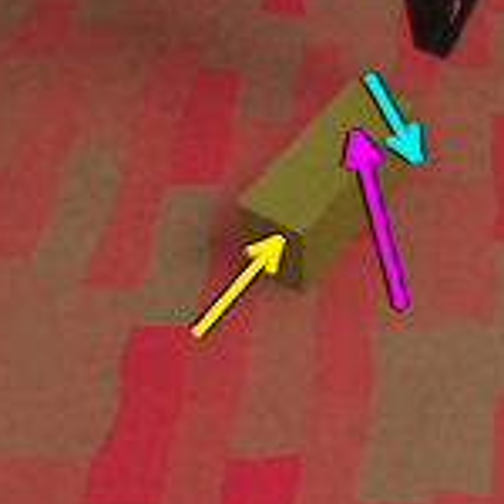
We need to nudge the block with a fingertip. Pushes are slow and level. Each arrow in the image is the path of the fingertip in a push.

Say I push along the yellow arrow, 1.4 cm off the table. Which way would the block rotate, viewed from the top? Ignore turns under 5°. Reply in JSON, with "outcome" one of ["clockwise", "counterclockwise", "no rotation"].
{"outcome": "no rotation"}
